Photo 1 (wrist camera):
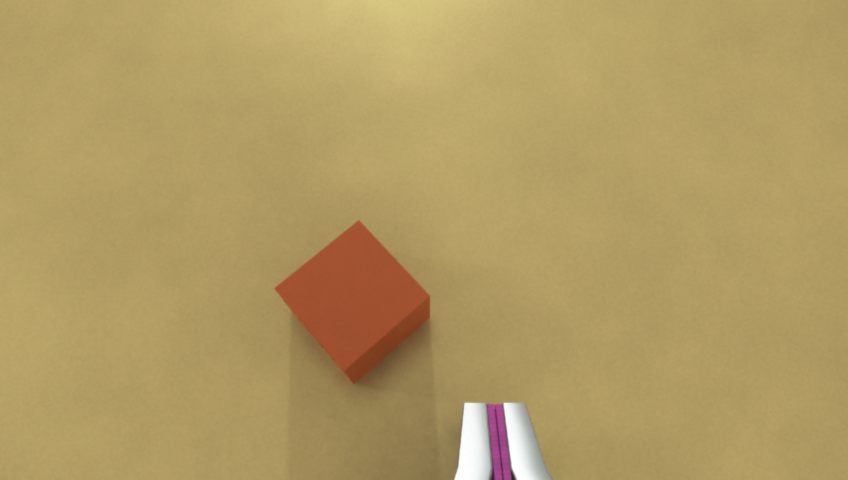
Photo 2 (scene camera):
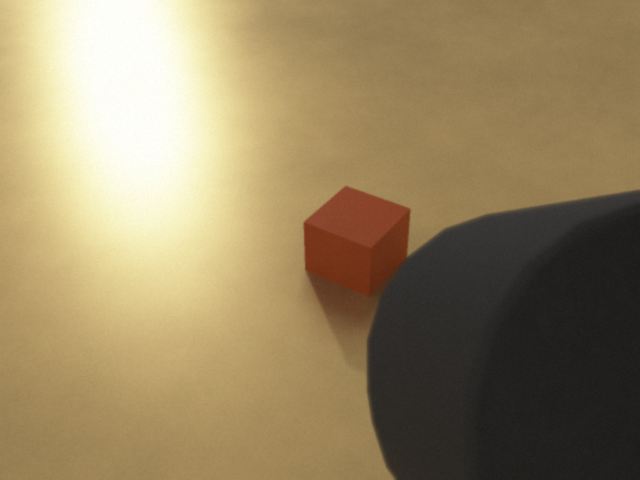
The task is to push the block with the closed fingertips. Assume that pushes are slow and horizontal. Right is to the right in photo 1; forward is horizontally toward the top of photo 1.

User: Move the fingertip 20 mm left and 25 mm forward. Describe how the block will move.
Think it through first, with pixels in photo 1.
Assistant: The push goes from (492, 431) to (401, 317).
In photo 1, it goes mostly up.
The center of mass is at (356, 303).
The push's line passes right of the center of mass.
Pushing up, right of the center of mass, turns it counterclockwise.
Answer: It slides, and turns counterclockwise by about 20° (seen from above).
